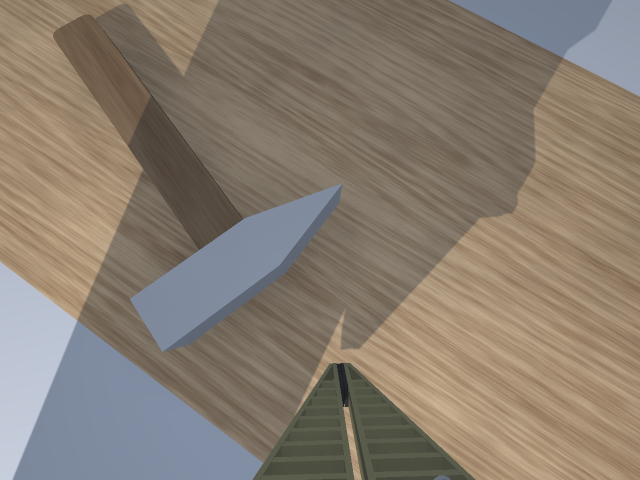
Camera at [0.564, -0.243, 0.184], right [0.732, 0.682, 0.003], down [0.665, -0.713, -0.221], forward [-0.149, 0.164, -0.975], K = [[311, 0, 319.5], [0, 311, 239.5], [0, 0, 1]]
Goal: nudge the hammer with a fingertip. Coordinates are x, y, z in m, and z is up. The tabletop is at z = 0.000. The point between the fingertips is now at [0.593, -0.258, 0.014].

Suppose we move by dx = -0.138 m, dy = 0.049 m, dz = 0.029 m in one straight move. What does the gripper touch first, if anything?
The hammer
